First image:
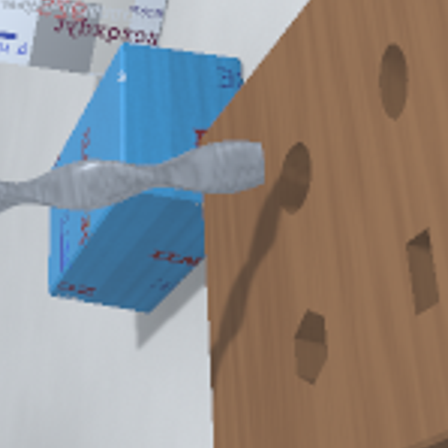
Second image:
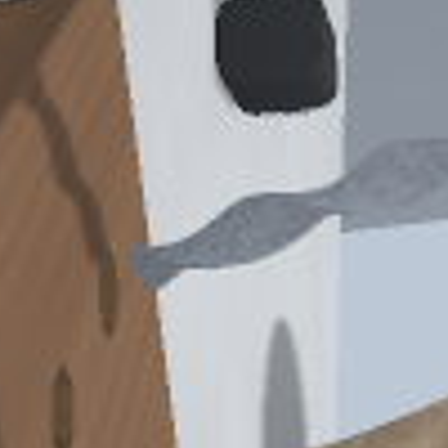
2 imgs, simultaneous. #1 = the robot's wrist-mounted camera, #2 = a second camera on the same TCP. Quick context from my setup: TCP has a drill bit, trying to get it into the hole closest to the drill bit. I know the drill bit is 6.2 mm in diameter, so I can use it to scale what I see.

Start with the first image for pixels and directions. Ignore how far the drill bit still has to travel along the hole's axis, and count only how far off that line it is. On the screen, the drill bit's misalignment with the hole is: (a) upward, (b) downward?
(a) upward
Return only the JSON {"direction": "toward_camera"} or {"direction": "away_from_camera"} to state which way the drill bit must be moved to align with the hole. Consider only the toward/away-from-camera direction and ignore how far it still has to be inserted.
{"direction": "toward_camera"}
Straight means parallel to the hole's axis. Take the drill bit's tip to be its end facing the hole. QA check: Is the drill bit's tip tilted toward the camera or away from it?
The tip is tilted 12° toward the camera.
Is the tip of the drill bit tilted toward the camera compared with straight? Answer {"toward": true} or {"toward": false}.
{"toward": true}
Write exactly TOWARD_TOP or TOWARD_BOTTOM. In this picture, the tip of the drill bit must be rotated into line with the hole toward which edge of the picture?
TOWARD_BOTTOM
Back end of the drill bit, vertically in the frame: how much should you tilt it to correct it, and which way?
18°, up
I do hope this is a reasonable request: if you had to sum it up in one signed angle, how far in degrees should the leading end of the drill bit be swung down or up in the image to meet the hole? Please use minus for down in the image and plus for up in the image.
-18°
